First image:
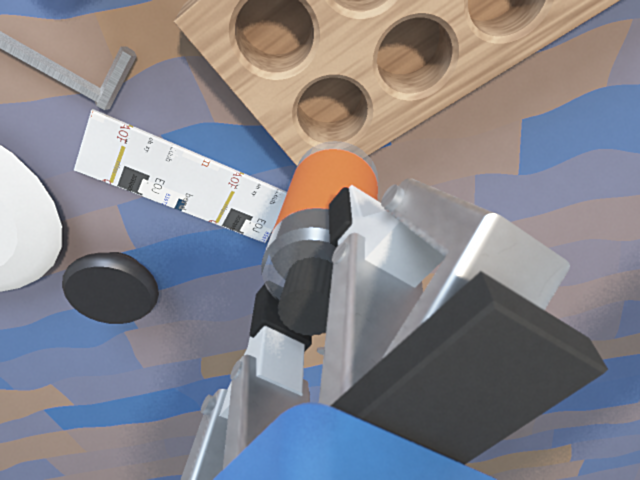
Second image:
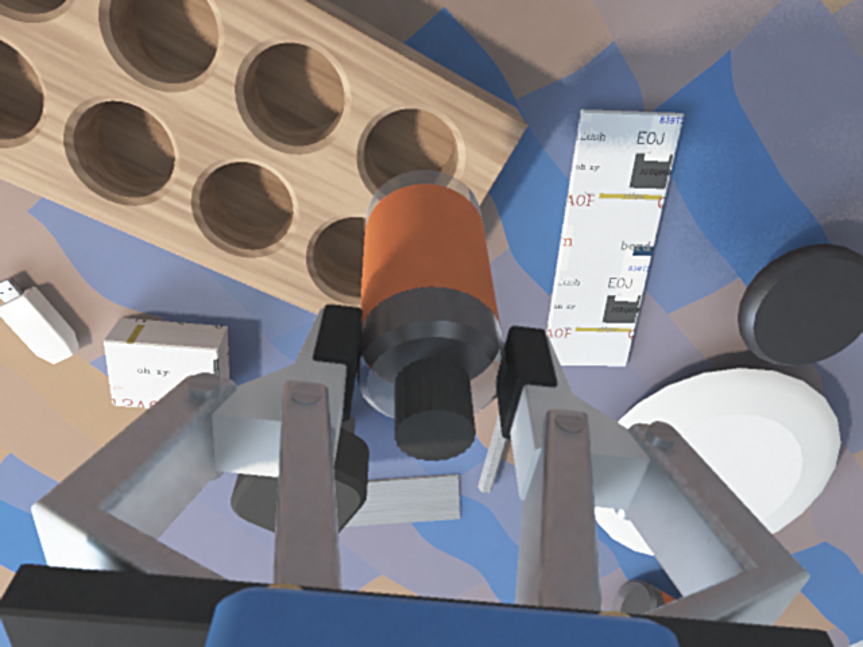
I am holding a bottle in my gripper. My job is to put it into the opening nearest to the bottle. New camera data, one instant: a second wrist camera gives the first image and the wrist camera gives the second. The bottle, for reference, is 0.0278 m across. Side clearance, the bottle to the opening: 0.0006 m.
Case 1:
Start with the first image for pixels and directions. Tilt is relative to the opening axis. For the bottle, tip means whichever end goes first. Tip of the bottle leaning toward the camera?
No
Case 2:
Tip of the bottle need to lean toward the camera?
Yes
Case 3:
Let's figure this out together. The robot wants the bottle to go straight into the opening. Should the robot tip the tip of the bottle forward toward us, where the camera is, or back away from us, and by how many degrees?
Forward toward us, 7 degrees.
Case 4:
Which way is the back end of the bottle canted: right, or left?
It's canted left.
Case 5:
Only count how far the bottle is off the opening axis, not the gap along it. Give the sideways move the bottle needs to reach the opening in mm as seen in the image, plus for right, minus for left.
+2.1 mm
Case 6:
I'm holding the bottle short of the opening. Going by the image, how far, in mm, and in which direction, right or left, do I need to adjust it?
2.1 mm, right
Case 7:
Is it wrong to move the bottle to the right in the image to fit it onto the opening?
No
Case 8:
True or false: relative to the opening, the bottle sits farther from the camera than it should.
True
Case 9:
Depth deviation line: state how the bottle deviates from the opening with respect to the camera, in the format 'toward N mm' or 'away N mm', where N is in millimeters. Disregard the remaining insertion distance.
away 1.2 mm
